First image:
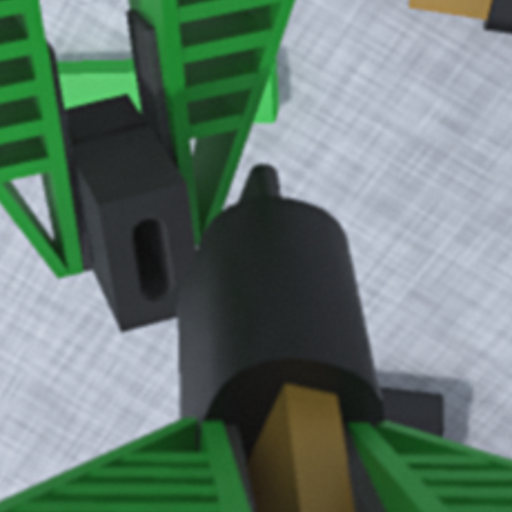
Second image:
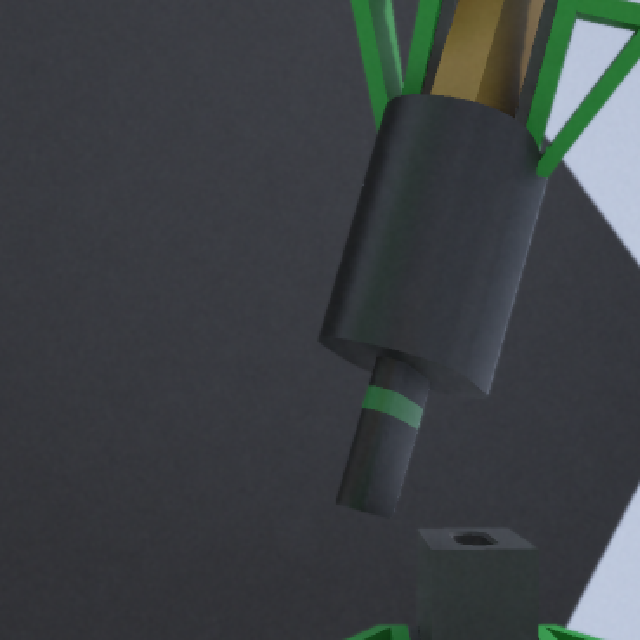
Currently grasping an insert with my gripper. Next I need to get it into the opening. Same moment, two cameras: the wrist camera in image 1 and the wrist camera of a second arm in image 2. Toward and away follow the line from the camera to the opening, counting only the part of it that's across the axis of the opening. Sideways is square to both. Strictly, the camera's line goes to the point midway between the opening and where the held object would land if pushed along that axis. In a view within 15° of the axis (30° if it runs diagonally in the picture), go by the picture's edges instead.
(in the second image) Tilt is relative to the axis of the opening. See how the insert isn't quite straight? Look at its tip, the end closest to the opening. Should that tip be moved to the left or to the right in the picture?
Right
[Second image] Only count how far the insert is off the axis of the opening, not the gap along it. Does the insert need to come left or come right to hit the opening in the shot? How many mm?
Right, 9.3 mm
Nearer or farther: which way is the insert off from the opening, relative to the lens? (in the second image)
Nearer
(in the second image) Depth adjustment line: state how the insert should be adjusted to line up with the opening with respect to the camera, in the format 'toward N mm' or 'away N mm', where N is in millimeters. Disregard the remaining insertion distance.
away 6.4 mm
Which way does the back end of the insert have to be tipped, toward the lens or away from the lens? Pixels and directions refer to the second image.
Toward the lens
